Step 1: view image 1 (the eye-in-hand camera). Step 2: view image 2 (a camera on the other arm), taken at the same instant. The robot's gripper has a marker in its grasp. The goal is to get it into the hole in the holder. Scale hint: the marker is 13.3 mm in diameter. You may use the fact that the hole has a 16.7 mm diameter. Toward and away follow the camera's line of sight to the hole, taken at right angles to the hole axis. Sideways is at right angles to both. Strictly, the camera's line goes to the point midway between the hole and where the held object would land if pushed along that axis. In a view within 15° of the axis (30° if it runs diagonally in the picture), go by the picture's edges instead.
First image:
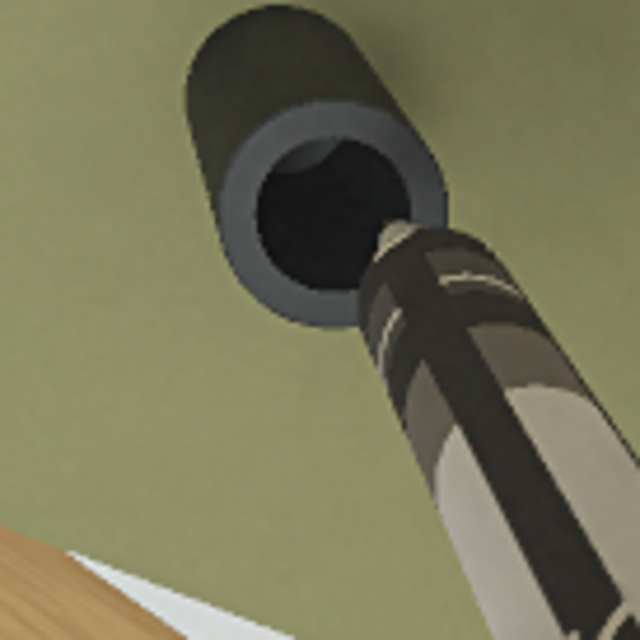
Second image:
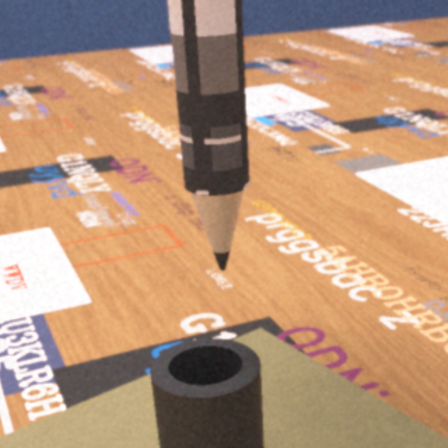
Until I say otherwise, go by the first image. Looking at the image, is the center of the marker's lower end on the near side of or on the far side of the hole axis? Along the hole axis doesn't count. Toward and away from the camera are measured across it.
Near side

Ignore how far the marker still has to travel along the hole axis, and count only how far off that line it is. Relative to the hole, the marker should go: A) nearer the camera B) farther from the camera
B

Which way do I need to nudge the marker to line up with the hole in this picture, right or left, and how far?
Left, 4.6 mm
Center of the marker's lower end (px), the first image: x=390, y=225
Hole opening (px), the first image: x=333, y=214
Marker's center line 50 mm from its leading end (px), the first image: x=543, y=499
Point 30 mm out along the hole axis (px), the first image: x=389, y=333
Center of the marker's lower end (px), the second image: x=222, y=269
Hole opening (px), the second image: x=205, y=364
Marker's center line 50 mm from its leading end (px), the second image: x=206, y=20
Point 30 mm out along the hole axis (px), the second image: x=195, y=240
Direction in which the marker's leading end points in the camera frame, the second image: [0.02, 0.87, 0.50]
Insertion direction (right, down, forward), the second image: [0.02, 0.87, 0.50]
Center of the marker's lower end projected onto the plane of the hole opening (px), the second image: x=228, y=353
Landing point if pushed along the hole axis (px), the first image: x=351, y=153
